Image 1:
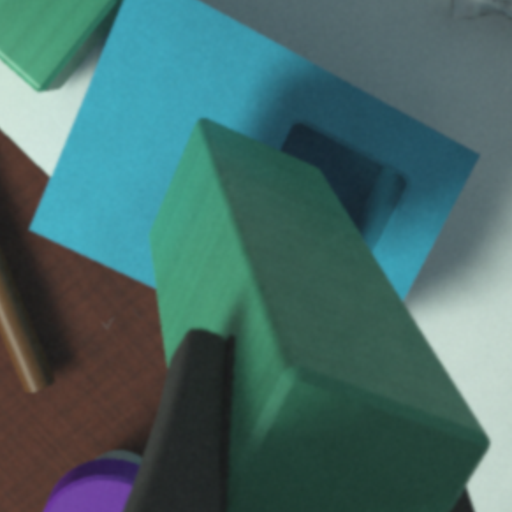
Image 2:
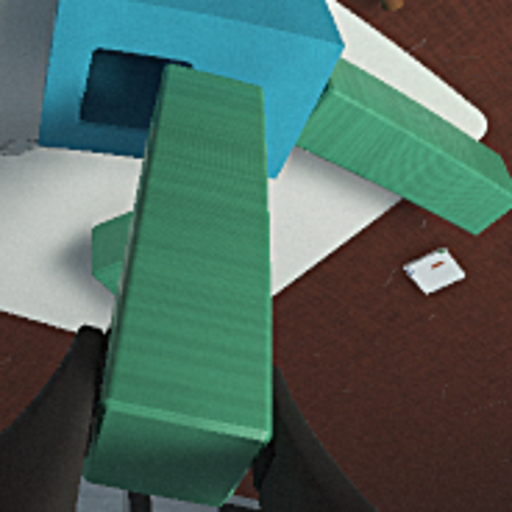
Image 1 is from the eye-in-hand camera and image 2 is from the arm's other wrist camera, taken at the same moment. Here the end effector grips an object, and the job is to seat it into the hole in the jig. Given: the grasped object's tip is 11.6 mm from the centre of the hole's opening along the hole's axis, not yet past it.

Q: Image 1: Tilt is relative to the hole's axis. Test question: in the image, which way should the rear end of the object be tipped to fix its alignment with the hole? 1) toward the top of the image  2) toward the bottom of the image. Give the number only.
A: 1
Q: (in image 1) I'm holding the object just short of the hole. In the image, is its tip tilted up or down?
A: Up
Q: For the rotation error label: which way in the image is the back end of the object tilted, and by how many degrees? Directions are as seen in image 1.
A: Right, 5.6°
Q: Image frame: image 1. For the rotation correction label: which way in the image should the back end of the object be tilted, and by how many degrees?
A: Left, 5.6°
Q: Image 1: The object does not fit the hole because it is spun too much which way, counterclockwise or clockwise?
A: counterclockwise
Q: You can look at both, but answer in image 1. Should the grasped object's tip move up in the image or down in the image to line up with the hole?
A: down
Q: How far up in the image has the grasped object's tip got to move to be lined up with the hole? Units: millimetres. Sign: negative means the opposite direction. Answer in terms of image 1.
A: -3
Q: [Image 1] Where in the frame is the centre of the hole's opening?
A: [324, 210]
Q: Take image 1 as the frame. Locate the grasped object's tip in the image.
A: [234, 204]
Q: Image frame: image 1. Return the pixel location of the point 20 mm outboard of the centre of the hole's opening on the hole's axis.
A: [333, 223]
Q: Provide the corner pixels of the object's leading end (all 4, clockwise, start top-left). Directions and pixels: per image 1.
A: [201, 121], [315, 172], [264, 279], [153, 235]
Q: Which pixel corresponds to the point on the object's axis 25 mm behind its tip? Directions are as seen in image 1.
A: [250, 247]
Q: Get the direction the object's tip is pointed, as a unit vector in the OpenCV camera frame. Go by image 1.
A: [-0.20, -0.52, 0.83]
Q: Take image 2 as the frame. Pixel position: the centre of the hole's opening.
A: [132, 94]
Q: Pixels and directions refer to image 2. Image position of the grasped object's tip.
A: [203, 114]
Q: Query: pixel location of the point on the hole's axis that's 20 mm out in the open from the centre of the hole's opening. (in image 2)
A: [134, 140]
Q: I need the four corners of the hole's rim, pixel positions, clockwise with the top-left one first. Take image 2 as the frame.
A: [93, 49], [191, 64], [167, 135], [78, 122]
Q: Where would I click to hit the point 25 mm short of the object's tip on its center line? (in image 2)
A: [199, 165]
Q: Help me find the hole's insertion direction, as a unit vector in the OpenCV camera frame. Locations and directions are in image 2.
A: [-0.01, -0.85, 0.53]
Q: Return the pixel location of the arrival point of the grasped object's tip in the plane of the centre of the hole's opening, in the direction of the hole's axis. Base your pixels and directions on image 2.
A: [200, 88]
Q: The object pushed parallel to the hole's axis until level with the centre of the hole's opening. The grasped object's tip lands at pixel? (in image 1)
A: [233, 197]
